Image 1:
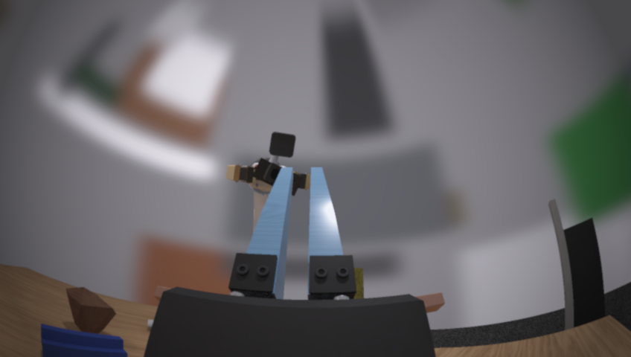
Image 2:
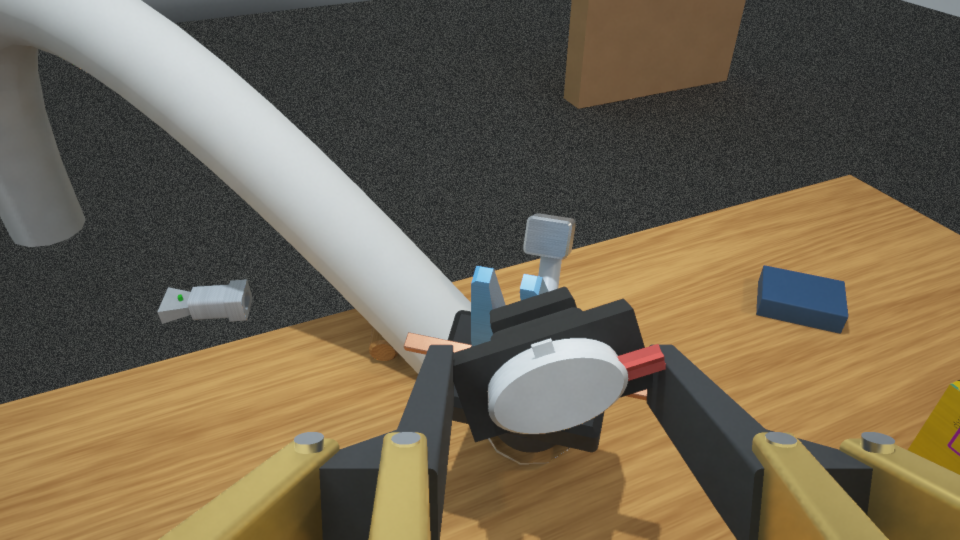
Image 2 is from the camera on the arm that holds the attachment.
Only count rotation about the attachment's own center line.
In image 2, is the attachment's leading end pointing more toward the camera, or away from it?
Away
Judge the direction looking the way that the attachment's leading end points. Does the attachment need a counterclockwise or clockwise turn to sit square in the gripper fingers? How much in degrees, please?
18.4° clockwise
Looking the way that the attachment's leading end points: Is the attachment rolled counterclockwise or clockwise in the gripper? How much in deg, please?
18.4° counterclockwise
